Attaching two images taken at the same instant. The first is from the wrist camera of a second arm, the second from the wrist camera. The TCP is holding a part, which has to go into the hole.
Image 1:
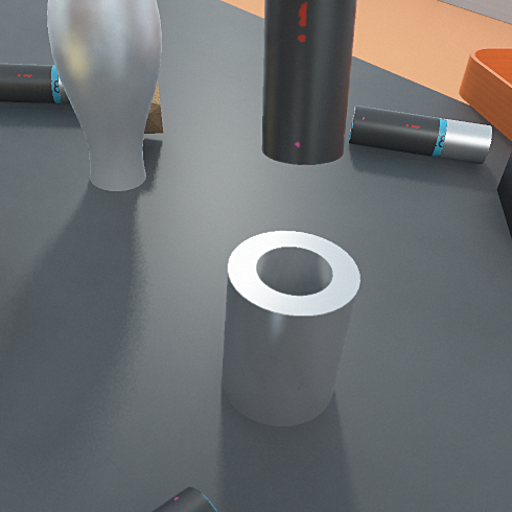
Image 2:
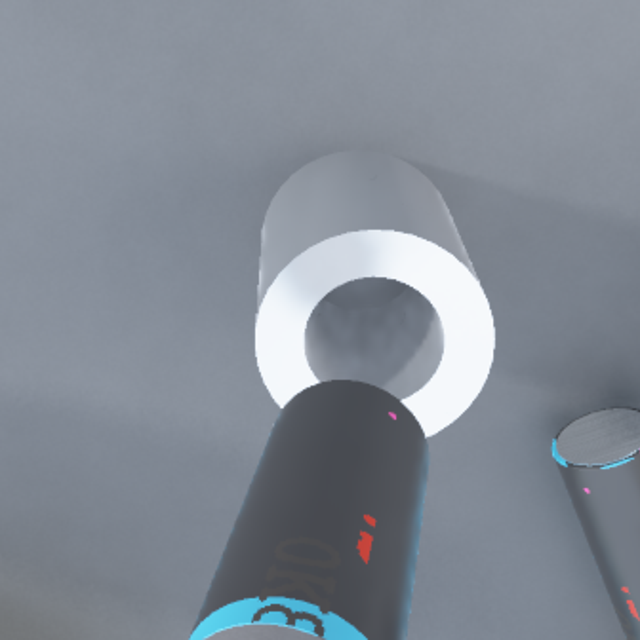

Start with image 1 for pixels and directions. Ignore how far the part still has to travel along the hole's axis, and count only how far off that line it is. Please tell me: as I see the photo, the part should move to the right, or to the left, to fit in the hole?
To the right
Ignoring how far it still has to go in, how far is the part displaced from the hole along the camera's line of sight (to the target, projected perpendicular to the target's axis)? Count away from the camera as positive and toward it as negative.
+4.5 mm
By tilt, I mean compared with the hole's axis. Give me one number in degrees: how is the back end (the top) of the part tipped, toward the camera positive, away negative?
-9°
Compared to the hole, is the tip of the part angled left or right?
Right.
